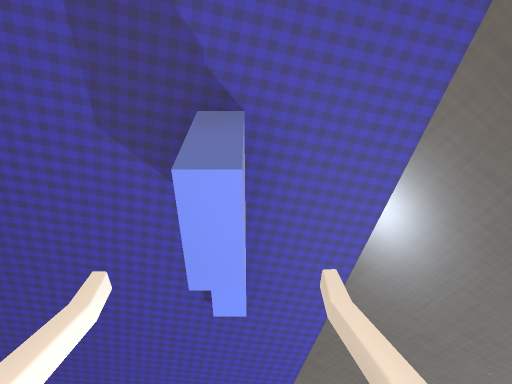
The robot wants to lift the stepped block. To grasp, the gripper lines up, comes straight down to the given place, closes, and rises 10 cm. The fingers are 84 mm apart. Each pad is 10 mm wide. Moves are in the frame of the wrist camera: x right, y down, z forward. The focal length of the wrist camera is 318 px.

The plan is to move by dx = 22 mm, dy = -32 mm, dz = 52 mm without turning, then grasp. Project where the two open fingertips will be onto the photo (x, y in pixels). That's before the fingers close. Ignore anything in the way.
[192, 198] and [341, 197]

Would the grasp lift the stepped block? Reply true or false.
true

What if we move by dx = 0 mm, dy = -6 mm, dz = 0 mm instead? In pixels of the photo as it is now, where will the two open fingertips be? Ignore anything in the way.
[109, 266] and [320, 264]
